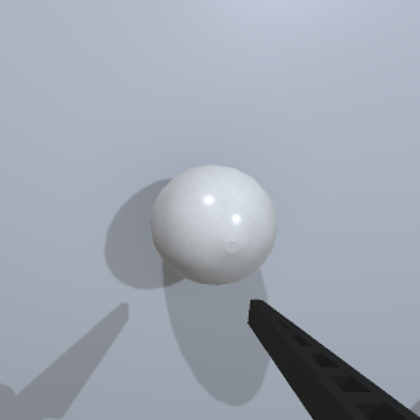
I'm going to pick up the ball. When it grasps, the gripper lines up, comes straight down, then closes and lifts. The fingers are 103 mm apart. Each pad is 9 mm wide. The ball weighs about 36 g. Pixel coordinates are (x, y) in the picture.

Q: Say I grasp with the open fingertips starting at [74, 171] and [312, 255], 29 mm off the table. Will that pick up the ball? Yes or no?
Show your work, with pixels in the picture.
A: Way in: clear.
The fingers overlap it by 20 mm from their tips.
Width at the pads: 47 mm
Once gripped, the pads press on it about 10° from head-on.
Weight: about 36 g
Center of mass: [210, 224], 3 mm horizontally from the middle of where it's gripped
The pads can hold that.
Answer: Yes
